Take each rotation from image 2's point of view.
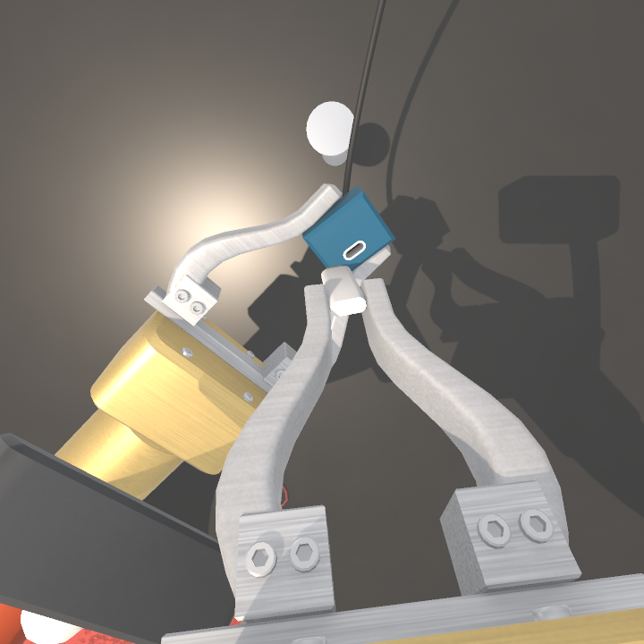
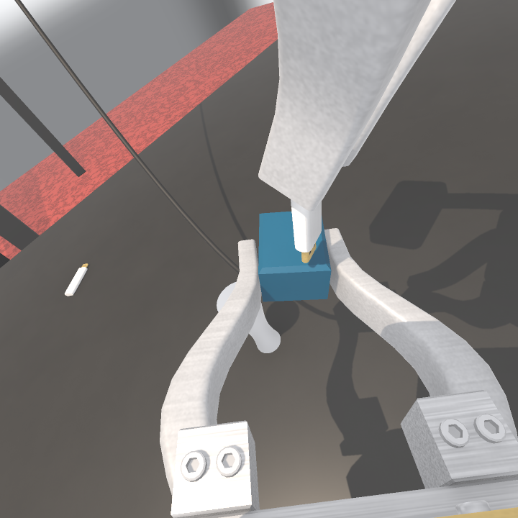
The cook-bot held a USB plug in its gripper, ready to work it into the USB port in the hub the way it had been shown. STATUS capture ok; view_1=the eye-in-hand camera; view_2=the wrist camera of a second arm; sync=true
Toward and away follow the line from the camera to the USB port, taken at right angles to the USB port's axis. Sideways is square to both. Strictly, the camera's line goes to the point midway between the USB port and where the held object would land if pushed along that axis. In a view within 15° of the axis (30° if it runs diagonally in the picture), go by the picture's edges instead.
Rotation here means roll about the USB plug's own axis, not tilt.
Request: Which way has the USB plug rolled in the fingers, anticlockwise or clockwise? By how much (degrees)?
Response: 5° anticlockwise
